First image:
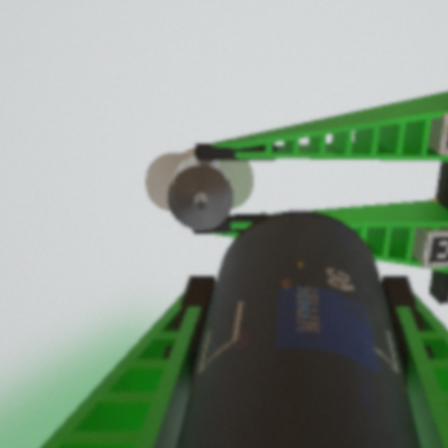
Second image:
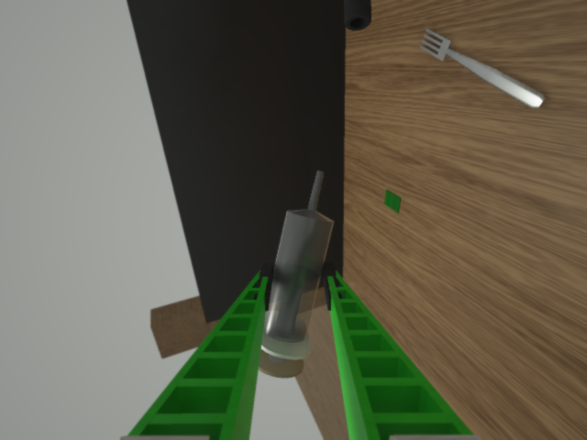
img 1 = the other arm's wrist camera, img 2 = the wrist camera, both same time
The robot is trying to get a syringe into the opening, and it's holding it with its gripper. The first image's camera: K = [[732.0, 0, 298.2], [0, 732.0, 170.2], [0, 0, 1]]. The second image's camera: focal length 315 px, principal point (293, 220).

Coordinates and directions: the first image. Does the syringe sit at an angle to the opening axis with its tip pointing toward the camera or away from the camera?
toward
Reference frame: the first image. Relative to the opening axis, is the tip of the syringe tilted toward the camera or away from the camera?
toward
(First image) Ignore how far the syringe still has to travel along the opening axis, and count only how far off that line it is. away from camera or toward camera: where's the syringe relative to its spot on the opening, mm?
away from camera, 16 mm
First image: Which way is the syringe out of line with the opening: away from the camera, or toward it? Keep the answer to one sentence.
It is out of line away from the camera.
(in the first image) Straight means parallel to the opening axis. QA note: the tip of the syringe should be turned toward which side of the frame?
Left
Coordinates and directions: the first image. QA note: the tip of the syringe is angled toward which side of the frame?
Right
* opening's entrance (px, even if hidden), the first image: (298, 240)
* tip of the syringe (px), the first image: (201, 205)
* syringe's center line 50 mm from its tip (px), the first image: (200, 189)
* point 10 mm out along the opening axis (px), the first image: (298, 225)
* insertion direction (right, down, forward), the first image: [0.00, 0.30, -0.95]
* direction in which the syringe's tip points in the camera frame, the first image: [0.14, 0.08, -0.99]
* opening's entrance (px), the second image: (357, 23)
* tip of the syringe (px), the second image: (320, 171)
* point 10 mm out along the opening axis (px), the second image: (358, 48)
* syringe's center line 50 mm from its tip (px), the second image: (297, 270)
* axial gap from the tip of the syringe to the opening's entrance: 52 mm
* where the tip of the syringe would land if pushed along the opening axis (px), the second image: (319, 64)
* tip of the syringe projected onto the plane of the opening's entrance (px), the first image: (175, 276)
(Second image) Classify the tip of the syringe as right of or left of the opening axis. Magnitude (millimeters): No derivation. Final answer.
left, 17 mm
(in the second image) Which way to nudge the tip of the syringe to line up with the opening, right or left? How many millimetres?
right, 17 mm
